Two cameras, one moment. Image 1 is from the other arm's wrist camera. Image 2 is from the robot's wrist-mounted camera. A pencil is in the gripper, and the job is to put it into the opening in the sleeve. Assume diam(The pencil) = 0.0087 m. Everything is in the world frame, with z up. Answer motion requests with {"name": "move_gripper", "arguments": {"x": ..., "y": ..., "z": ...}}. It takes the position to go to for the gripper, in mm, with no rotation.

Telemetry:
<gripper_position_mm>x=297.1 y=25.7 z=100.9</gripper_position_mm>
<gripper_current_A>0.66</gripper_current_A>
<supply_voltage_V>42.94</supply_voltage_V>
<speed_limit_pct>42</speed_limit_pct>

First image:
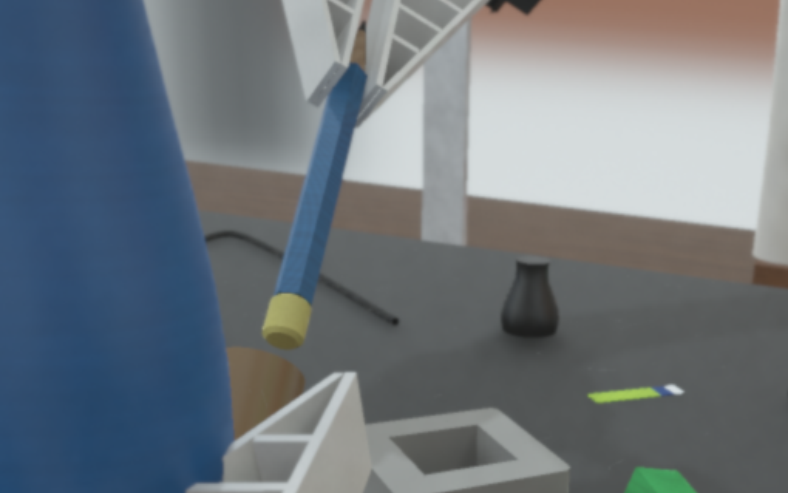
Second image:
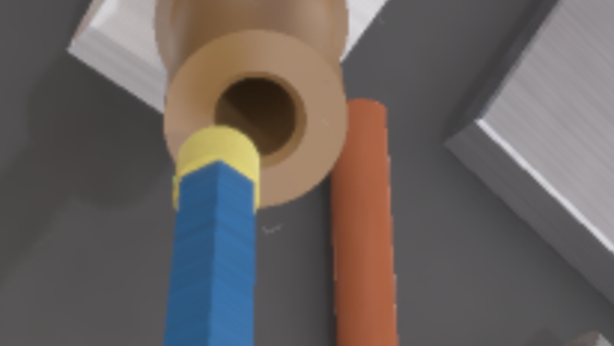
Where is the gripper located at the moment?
x=297.1 y=25.7 z=100.9
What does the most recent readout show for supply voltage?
42.94 V
